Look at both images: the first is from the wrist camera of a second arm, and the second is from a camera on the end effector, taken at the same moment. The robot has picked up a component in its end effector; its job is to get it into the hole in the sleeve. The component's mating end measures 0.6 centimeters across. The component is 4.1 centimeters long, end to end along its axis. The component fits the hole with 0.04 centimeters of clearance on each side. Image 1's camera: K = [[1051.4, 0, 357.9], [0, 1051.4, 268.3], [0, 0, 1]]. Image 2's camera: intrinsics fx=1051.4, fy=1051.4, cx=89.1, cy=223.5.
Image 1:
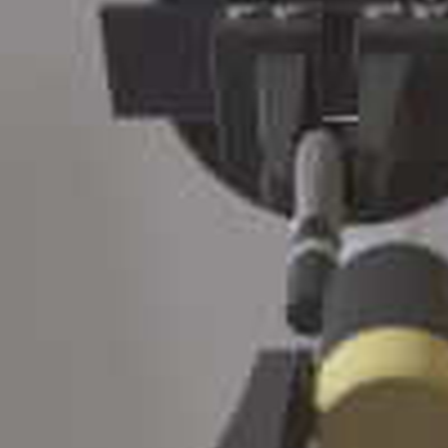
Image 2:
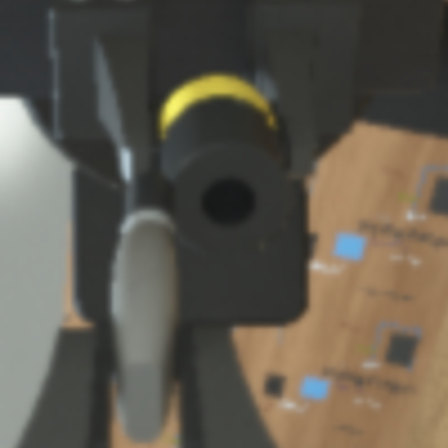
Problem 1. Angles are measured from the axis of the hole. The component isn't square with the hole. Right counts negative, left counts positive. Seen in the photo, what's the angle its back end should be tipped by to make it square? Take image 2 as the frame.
-2°
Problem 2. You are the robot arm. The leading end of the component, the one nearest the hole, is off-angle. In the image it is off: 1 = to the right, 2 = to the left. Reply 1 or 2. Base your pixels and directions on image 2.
1
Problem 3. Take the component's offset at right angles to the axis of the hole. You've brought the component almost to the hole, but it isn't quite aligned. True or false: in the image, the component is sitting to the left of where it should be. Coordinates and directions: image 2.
True
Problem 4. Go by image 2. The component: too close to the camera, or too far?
Too close
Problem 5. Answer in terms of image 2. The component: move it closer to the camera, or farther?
Farther
